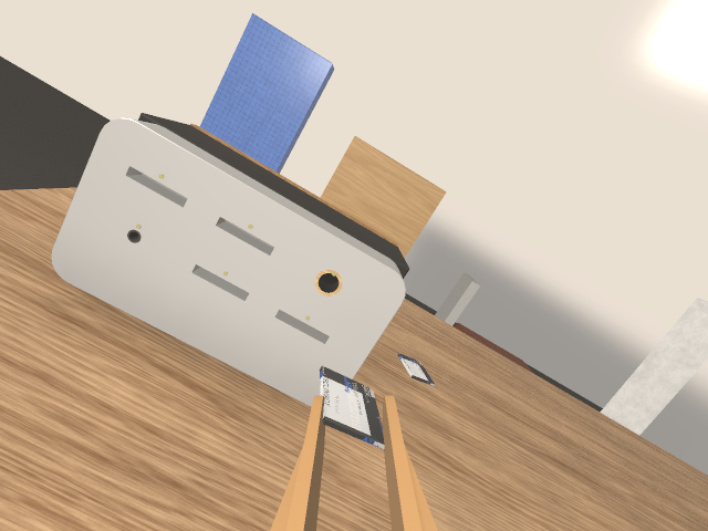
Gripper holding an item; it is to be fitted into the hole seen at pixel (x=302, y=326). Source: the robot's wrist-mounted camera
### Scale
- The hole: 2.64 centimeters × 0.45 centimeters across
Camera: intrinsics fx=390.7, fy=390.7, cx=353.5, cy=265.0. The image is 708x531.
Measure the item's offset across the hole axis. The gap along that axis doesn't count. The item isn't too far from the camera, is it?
Yes, it is.
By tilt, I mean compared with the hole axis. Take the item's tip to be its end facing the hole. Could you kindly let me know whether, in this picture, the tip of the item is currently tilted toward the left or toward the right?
The tip is tilted toward the left.
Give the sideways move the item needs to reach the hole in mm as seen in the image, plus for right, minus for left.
-22 mm
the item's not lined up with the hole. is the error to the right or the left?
to the right
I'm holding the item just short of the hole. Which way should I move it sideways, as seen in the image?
Left.
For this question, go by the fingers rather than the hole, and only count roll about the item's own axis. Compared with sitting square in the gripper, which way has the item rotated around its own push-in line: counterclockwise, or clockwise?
It has rotated clockwise, by 31 degrees.
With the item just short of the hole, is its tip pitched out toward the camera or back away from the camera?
Out toward the camera
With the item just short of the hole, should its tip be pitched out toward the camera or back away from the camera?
Back away from the camera
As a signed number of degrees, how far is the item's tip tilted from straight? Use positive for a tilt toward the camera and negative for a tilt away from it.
+2°
